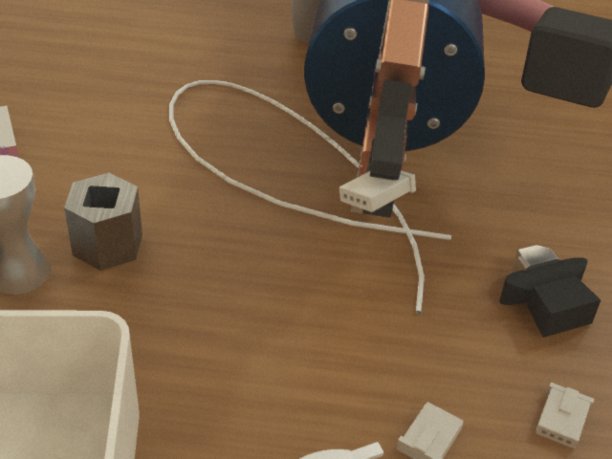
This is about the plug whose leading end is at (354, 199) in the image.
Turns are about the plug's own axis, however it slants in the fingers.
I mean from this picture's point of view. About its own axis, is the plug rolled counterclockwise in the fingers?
Yes

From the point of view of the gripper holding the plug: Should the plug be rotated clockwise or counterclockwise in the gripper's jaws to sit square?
Counterclockwise

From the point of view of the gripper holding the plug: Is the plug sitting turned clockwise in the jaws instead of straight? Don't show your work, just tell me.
Yes
